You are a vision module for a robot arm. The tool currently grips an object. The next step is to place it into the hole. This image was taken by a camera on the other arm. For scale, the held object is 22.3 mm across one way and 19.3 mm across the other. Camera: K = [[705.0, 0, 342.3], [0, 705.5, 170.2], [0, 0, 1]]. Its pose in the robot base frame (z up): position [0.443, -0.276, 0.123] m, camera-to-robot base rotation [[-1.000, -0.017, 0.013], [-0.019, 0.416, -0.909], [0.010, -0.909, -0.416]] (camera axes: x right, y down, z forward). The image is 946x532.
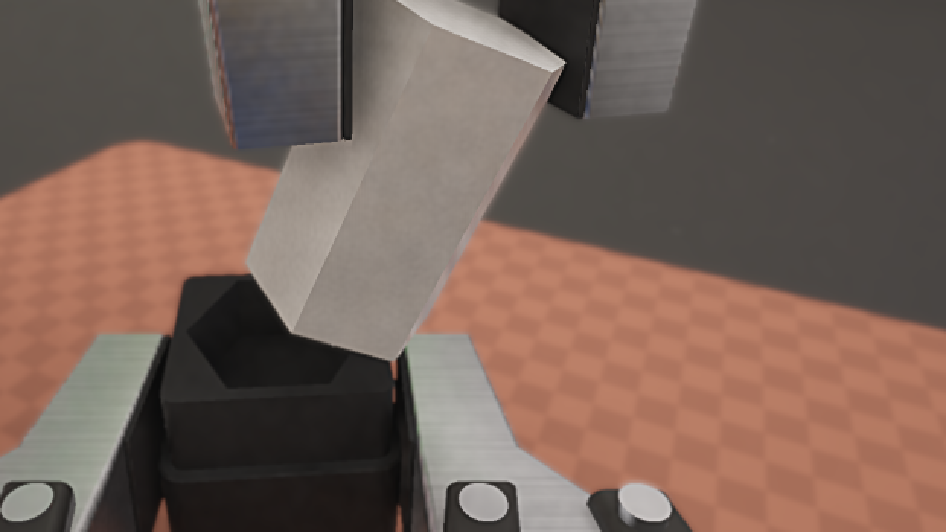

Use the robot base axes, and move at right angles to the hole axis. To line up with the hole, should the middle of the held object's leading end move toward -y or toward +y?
-y

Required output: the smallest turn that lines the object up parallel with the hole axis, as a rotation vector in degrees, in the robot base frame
[-3, 21, -1]

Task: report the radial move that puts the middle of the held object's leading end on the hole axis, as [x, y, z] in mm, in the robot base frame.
[7.8, -6.8, 0.4]

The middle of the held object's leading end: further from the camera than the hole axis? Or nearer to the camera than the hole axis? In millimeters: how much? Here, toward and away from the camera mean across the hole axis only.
7.4 mm nearer

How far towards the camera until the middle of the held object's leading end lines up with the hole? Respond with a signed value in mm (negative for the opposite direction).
-7.4

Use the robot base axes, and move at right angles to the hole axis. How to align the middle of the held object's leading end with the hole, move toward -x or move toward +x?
+x

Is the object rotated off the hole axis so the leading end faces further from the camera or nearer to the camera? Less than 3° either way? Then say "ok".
ok

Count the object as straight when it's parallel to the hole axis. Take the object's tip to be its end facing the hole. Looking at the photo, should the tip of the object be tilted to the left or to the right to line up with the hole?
To the right.

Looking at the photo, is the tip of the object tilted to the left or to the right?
To the left.
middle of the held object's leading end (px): [338, 290]
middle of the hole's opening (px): [279, 327]
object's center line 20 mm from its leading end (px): [411, 138]
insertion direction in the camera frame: [-0.01, 0.88, 0.47]
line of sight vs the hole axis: 49°
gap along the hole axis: 11.4 mm
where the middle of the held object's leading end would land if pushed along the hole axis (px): [338, 366]
